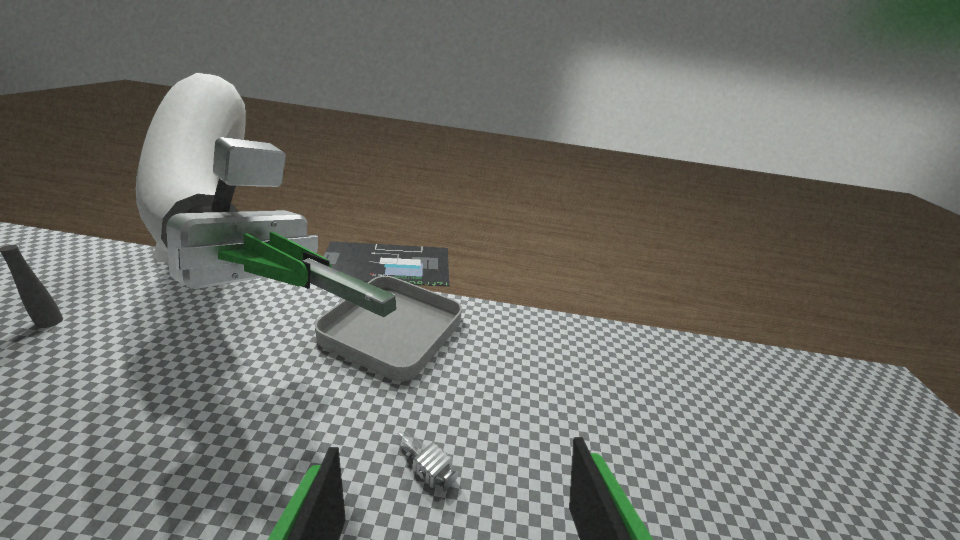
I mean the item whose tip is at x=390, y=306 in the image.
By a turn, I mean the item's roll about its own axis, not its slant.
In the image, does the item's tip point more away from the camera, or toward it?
toward
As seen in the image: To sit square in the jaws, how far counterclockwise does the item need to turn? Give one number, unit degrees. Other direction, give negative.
-14.6
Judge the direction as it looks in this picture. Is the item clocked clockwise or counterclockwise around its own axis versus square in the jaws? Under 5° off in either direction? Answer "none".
counterclockwise
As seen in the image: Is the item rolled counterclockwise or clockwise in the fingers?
counterclockwise
